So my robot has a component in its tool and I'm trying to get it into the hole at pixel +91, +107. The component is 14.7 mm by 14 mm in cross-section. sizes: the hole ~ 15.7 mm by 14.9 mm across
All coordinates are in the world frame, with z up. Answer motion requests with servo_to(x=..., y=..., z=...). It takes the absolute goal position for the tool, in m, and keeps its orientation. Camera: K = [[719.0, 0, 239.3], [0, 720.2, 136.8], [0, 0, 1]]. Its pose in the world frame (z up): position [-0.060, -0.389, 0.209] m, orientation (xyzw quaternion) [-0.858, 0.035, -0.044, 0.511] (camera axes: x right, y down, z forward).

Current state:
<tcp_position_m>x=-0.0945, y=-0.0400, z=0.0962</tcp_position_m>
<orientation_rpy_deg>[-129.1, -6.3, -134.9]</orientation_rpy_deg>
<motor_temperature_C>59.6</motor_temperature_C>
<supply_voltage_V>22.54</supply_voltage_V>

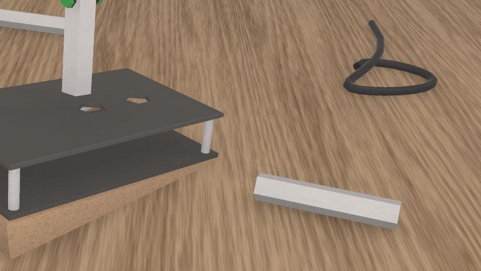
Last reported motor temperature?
59.6 C
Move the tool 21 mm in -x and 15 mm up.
servo_to(x=-0.1155, y=-0.0400, z=0.1112)
